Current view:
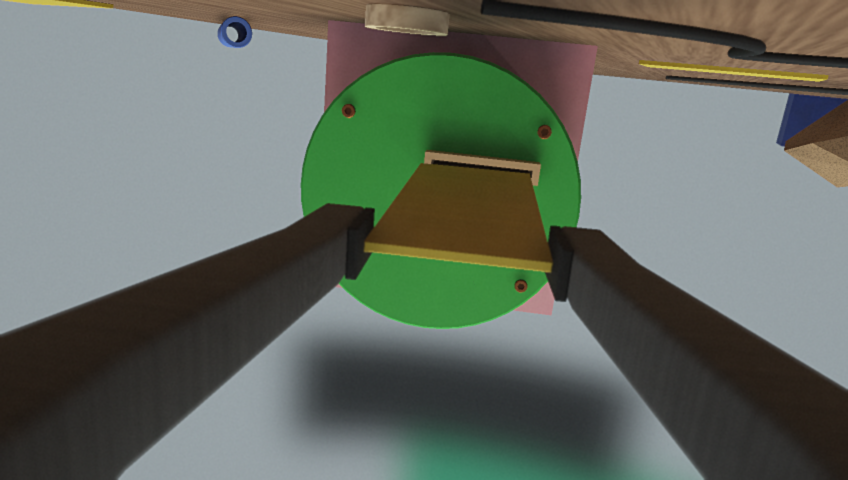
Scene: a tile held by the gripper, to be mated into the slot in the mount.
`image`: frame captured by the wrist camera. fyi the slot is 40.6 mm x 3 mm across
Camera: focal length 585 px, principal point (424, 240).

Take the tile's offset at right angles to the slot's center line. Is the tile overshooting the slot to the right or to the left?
left
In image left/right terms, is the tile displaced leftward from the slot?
Yes
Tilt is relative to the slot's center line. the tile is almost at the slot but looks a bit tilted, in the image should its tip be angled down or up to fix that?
its tip should be angled down.
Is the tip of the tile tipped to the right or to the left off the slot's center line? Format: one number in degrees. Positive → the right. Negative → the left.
0.7
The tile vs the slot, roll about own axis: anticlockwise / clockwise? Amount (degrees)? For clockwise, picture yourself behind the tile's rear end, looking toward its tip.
anticlockwise, 1.0 degrees
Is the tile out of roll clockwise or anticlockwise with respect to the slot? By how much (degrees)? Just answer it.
anticlockwise, 1.0 degrees
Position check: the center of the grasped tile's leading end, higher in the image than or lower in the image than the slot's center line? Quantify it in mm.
higher, 2 mm
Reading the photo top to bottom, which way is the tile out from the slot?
Toward the top
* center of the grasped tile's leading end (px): (474, 171)
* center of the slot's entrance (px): (481, 168)
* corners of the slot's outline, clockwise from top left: (431, 159), (532, 170), (531, 178), (430, 166)
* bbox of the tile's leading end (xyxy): [420, 162, 529, 179]
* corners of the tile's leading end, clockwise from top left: (420, 162), (529, 173), (528, 179), (420, 169)
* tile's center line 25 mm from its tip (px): (471, 185)
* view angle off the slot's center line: 8.9 degrees
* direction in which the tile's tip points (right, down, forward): [0.12, -0.30, 0.95]
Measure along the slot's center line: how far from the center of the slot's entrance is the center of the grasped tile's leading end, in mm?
Hard to tell when looking along the axis: probably 1 to 25 mm. A side view would settle it.
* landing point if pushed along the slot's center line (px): (475, 163)
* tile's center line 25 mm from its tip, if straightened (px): (472, 183)
